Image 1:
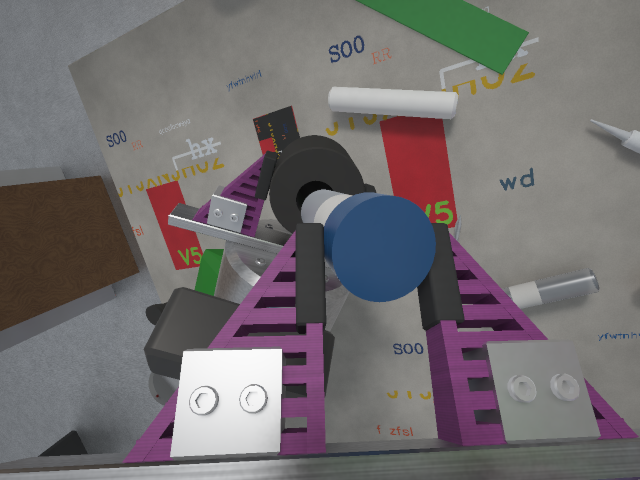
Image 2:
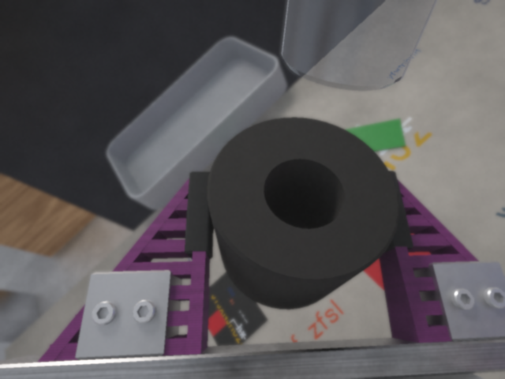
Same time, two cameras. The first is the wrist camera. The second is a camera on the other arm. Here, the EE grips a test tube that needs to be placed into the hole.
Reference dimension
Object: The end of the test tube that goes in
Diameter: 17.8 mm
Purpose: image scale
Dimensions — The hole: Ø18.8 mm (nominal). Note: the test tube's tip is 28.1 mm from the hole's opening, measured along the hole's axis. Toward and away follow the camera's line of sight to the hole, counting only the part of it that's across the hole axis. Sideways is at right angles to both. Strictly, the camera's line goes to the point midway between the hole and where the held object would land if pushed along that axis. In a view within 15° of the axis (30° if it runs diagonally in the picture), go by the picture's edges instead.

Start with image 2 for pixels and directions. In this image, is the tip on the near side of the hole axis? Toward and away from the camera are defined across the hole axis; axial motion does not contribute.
no

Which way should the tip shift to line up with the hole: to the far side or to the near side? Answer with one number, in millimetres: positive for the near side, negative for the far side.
4.2

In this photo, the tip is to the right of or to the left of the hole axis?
left

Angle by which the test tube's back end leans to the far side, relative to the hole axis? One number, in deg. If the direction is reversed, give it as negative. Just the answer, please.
15
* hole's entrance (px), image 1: (316,200)
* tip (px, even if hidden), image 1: (323,212)
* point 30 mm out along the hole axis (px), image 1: (318,223)
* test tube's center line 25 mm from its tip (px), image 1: (336,220)
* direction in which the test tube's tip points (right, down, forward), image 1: [-0.19, -0.23, 0.95]
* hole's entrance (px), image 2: (304,191)
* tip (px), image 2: (340,67)
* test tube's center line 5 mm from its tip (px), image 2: (350,28)
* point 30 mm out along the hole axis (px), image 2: (347,74)
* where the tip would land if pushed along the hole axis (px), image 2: (303,175)
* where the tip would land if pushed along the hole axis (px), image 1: (319,192)

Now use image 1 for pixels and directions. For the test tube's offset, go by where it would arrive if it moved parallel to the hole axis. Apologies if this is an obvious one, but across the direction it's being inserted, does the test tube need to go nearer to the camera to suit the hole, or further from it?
further

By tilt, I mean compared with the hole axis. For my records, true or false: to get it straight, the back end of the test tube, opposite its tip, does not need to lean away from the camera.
False

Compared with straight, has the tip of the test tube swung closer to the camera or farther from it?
farther
